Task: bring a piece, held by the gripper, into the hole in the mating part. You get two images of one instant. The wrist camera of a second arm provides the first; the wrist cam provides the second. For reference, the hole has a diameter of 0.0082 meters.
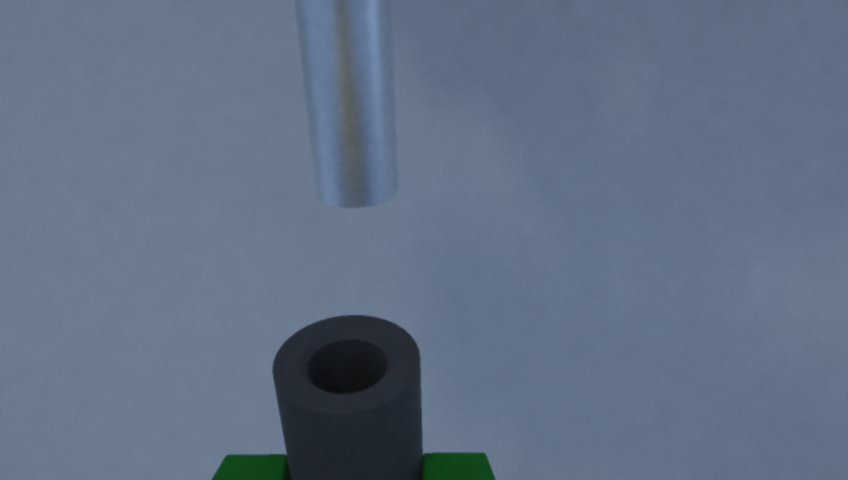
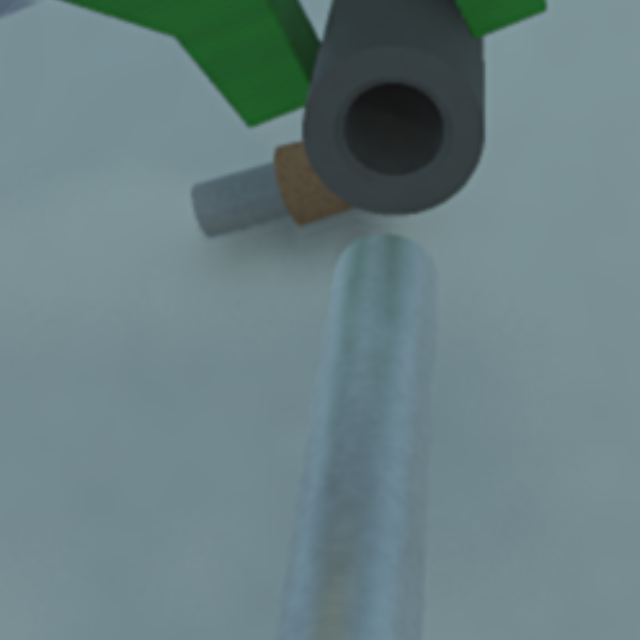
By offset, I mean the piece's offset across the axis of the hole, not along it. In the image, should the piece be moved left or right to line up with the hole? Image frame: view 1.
Left
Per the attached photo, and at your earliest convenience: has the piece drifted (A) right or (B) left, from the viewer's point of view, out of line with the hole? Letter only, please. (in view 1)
A
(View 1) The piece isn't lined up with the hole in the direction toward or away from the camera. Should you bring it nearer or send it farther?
Nearer
